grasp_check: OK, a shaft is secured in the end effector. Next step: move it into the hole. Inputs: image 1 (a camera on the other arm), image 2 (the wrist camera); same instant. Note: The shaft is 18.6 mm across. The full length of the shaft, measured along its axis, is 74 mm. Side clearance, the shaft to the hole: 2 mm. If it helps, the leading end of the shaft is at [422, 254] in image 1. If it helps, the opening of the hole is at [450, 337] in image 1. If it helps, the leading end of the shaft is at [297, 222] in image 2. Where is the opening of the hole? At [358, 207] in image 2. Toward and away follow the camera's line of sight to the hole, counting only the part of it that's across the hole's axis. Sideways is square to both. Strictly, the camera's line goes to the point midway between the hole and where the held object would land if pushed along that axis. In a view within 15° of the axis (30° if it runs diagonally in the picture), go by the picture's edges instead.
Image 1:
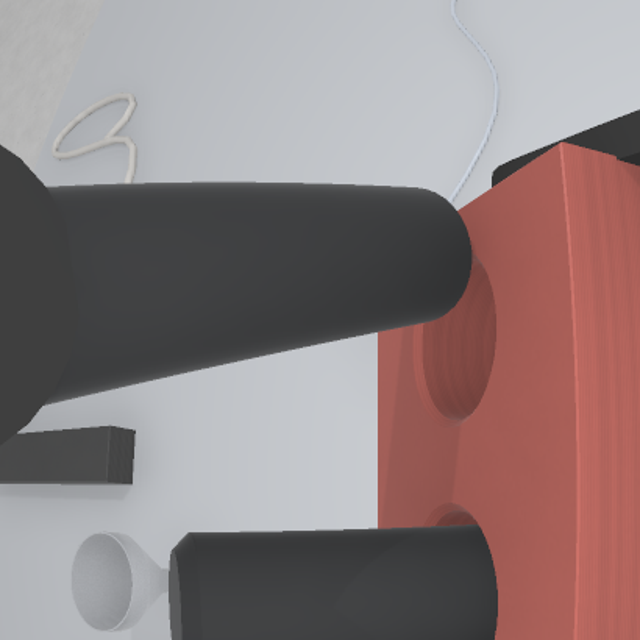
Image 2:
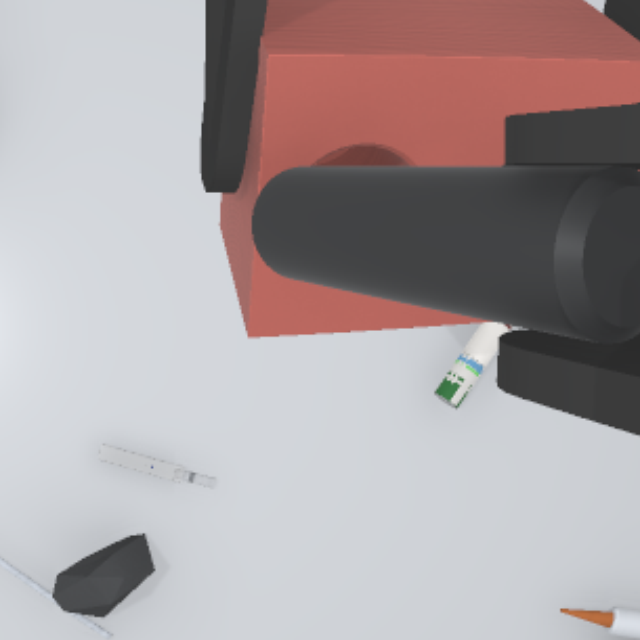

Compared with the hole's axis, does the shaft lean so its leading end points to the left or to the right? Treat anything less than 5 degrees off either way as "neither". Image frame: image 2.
Left
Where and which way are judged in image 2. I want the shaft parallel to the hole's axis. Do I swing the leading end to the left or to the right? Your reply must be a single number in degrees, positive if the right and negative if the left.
26
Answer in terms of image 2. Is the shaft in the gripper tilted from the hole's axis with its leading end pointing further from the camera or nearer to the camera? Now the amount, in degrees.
19 degrees further
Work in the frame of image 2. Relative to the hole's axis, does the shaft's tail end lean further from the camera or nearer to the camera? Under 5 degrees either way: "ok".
Nearer
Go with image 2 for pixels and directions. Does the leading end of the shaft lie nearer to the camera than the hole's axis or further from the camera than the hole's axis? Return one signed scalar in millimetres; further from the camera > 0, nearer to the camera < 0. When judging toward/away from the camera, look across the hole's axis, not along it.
-4.8
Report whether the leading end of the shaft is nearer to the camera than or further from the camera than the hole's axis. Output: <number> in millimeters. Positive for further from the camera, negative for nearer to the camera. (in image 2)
-4.8
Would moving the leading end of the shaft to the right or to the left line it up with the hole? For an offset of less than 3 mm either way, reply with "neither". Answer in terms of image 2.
Right
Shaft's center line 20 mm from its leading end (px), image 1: [322, 262]
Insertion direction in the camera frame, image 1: [0.94, 0.02, 0.33]
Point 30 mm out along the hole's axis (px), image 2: [409, 311]
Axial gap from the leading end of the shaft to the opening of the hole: 3.9 mm
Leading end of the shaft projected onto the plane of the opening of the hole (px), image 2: [293, 210]
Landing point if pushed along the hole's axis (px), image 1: [447, 258]
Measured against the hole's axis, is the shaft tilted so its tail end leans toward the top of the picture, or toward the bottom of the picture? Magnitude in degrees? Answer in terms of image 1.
8 degrees down
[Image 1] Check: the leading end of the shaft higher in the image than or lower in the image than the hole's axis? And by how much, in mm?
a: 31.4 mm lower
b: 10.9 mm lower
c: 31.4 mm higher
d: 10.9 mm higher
d
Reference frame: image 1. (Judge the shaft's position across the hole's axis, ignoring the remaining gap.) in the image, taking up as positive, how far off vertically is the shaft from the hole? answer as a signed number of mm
+10.9 mm
